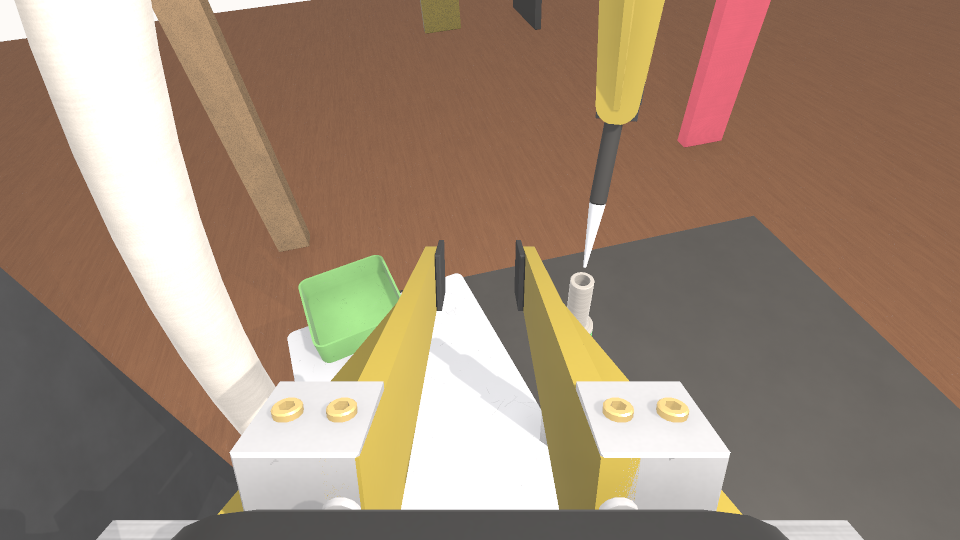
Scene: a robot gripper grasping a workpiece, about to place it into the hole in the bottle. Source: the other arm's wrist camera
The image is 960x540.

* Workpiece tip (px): [584, 267]
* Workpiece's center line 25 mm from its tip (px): [592, 228]
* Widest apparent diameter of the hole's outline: 16 px
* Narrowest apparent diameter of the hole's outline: 11 px
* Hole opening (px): [582, 280]

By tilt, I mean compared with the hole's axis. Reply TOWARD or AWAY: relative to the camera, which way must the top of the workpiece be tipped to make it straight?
TOWARD

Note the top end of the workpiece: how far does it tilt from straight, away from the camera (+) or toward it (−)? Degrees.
24°

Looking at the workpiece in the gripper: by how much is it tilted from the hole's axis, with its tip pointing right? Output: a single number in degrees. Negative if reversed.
-3

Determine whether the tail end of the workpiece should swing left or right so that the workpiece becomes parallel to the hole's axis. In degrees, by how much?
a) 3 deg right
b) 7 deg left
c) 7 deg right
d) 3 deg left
d
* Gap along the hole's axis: 9 mm
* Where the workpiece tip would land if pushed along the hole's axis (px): [583, 277]
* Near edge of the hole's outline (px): [581, 285]
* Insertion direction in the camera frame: [0.06, 0.70, 0.71]

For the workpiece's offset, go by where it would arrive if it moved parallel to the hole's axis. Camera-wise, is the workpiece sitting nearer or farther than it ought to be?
farther

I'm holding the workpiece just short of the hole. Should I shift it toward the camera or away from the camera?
I should shift it toward the camera.
